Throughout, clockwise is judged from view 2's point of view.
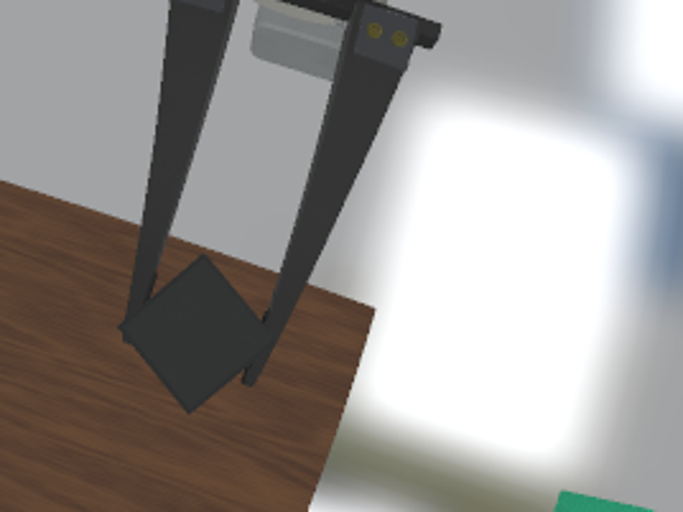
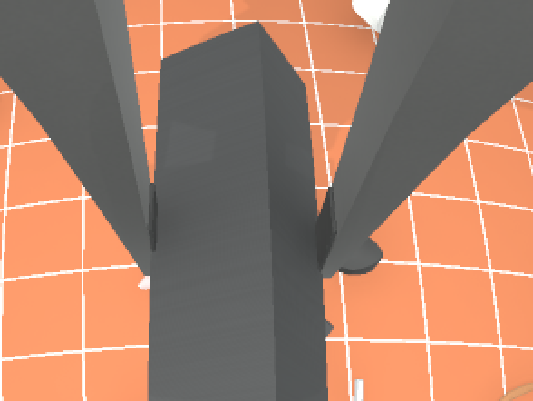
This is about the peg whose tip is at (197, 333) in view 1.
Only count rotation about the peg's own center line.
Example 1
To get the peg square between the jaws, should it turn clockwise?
yes
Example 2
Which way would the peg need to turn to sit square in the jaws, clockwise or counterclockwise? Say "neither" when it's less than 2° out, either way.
clockwise
